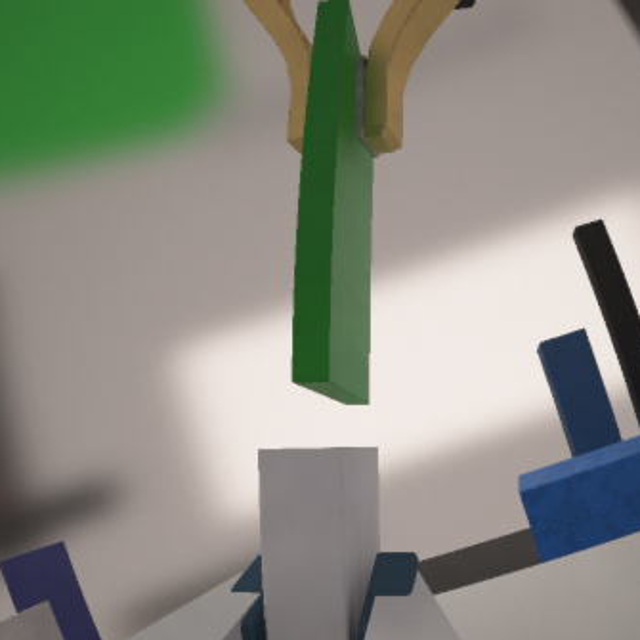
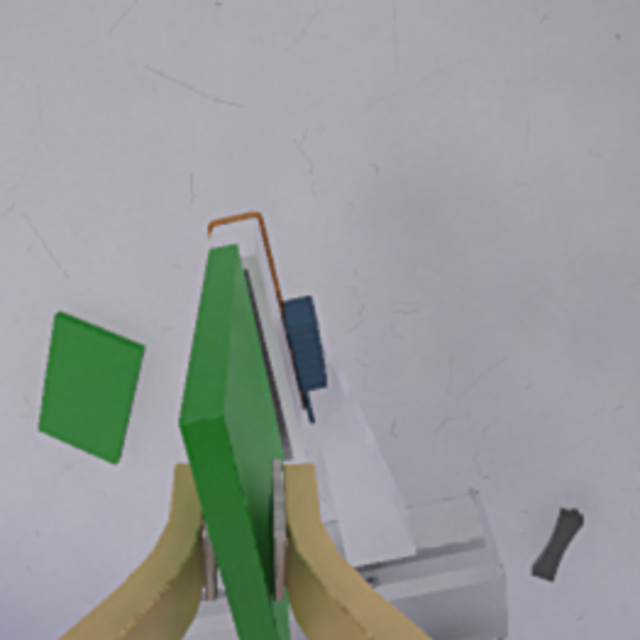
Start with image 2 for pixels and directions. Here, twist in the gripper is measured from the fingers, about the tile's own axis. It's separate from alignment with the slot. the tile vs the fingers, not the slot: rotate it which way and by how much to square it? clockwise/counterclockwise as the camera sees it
clockwise, 12°
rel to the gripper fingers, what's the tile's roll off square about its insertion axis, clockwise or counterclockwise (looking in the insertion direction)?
counterclockwise
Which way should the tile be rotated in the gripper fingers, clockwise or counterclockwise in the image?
Clockwise
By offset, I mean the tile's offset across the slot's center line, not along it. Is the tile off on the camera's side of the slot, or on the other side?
the camera's side
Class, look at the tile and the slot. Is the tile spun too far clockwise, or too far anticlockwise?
clockwise
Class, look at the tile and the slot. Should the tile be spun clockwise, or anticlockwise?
anticlockwise
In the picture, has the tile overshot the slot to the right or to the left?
It has overshot to the left.
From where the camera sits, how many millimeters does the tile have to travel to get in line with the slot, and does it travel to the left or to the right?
3 mm, to the right
